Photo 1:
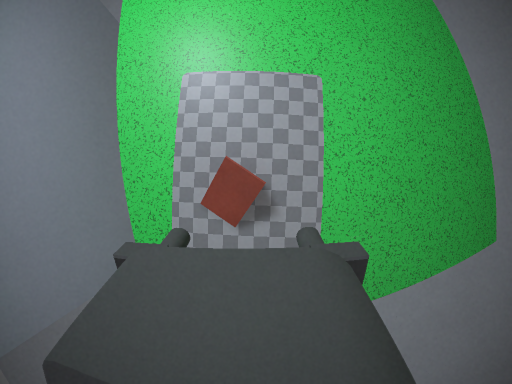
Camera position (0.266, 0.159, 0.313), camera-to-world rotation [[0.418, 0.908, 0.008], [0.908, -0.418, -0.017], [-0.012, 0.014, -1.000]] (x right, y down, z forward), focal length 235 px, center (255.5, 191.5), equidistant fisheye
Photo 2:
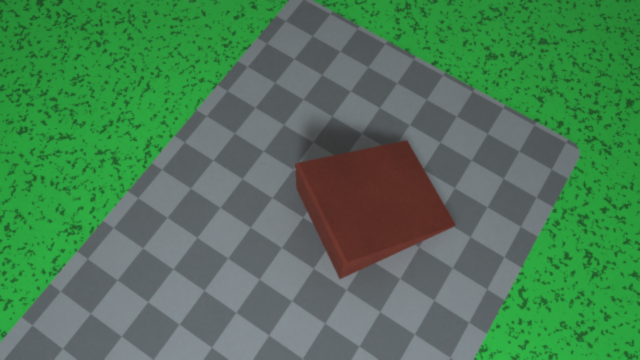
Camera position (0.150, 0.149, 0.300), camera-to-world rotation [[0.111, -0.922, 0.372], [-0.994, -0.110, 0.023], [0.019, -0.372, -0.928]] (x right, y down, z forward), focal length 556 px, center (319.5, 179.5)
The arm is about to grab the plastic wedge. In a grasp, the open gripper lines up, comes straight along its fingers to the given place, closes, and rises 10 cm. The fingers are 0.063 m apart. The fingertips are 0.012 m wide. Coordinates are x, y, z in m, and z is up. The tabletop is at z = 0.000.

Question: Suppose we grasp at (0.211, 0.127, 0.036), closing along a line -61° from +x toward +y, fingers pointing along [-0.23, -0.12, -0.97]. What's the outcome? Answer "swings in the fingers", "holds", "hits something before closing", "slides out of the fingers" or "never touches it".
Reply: never touches it
